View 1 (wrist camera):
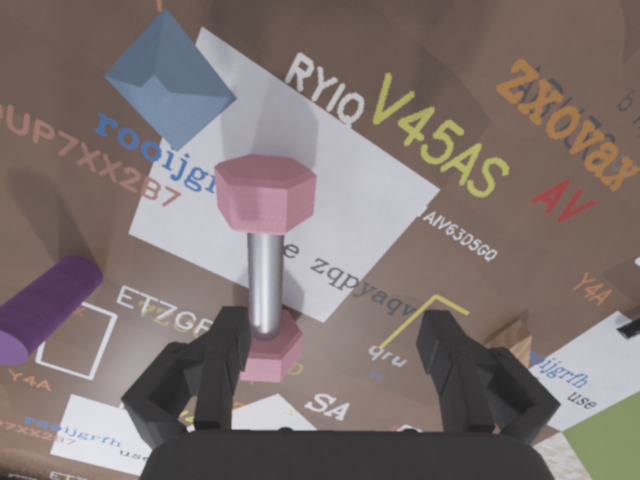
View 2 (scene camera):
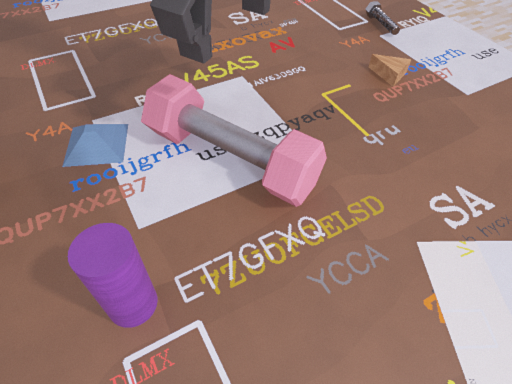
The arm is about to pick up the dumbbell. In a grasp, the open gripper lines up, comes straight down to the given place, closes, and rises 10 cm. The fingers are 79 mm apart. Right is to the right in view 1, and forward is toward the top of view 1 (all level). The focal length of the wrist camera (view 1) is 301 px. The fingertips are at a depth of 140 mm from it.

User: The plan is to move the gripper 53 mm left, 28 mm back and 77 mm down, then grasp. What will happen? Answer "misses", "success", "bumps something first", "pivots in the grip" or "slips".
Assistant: success

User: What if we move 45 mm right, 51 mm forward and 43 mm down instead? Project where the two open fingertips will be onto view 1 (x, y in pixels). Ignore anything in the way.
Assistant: [345, 186] and [501, 190]

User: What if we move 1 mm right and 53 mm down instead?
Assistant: [269, 259] and [396, 262]
